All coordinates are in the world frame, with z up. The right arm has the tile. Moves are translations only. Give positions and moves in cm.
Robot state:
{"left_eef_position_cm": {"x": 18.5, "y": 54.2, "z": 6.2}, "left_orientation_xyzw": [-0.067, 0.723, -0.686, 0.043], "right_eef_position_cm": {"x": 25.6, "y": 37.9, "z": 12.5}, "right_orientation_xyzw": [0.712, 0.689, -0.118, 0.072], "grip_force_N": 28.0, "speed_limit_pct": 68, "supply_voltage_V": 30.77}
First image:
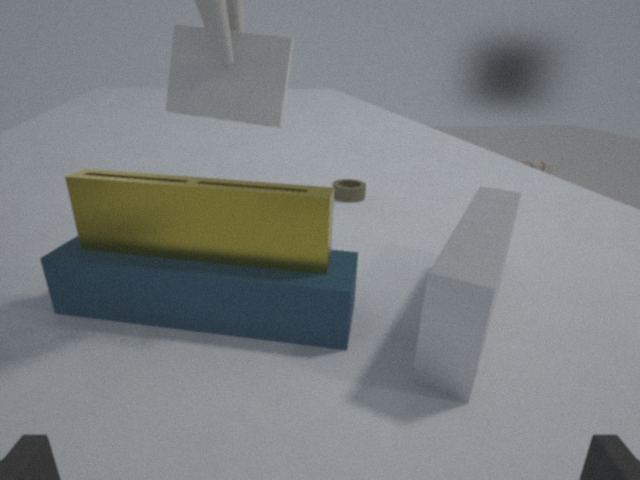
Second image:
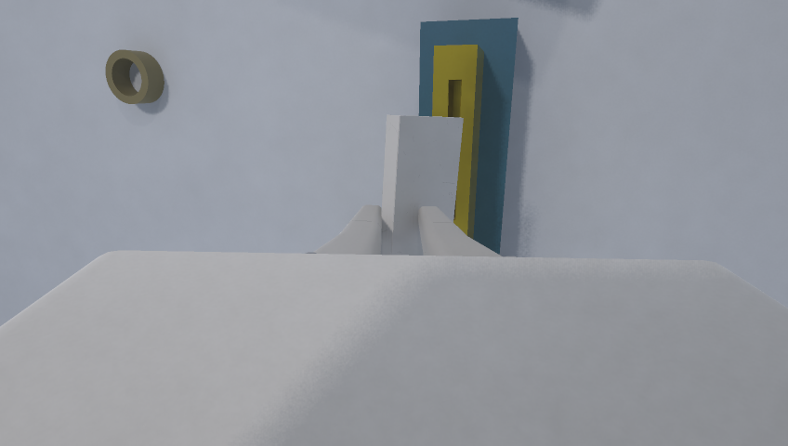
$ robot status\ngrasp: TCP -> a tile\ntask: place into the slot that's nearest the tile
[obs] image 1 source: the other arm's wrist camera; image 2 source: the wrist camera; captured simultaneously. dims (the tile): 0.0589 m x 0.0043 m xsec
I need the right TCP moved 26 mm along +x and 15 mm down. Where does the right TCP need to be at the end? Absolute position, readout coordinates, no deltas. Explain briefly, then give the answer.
Now at {"x": 25.6, "y": 37.9, "z": 12.5}
Move by {"x": 2.6, "y": 0.0, "z": -1.5}
x: 25.6 + 2.6 = 28.2
y: 37.9 + 0.0 = 37.9
z: 12.5 - 1.5 = 11.0
Answer: {"x": 28.2, "y": 37.9, "z": 11.0}
